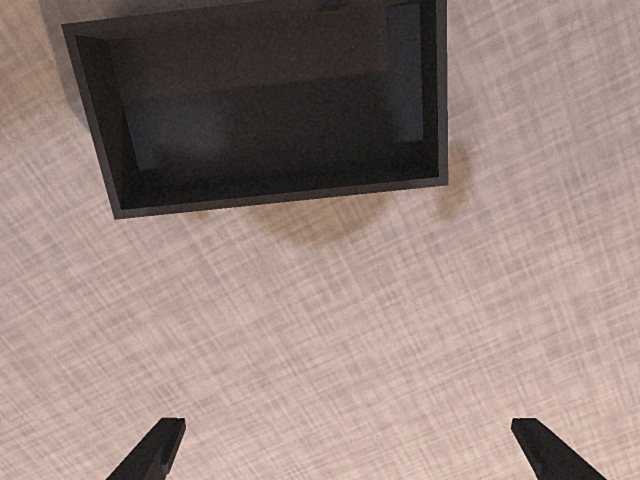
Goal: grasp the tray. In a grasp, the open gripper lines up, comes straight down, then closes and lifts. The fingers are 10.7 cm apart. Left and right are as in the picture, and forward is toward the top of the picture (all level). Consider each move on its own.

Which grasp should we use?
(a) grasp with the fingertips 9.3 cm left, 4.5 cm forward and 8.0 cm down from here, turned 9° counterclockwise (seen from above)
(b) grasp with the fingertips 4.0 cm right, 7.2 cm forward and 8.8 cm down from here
(b)

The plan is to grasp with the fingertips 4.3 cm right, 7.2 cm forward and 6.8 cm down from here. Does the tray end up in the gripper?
No.

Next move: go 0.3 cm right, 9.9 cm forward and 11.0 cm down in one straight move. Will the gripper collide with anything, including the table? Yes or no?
Yes

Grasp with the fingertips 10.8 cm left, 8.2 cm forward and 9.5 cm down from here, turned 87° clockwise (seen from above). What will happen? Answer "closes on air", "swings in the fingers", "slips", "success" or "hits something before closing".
slips

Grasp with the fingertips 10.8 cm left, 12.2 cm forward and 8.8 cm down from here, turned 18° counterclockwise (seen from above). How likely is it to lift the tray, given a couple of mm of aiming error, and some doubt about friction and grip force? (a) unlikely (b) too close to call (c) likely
a

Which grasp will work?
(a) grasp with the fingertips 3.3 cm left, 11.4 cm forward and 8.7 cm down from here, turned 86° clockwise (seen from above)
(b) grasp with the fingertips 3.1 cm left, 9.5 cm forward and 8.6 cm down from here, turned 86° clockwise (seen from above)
(b)
